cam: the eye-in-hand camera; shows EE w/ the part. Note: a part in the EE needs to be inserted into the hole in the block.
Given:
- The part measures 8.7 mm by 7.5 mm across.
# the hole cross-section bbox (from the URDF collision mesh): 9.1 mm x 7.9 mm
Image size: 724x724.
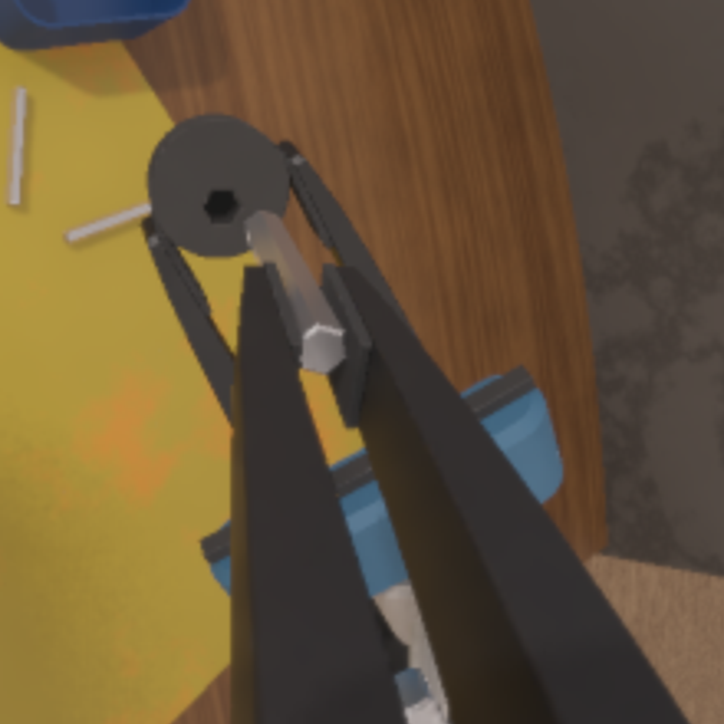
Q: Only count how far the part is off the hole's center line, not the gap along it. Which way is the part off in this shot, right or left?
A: It's off to the right.
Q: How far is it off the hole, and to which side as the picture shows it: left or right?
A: 6.0 mm to the right
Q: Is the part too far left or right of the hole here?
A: right
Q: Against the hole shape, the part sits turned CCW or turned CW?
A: CW
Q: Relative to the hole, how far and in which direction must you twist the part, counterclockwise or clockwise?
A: Twist it 16° counterclockwise.
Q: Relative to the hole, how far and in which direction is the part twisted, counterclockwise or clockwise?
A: It's twisted 16° clockwise.
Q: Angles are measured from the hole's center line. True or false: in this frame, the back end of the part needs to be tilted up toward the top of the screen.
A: True
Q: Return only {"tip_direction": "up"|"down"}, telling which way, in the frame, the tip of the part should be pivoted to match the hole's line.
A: {"tip_direction": "down"}
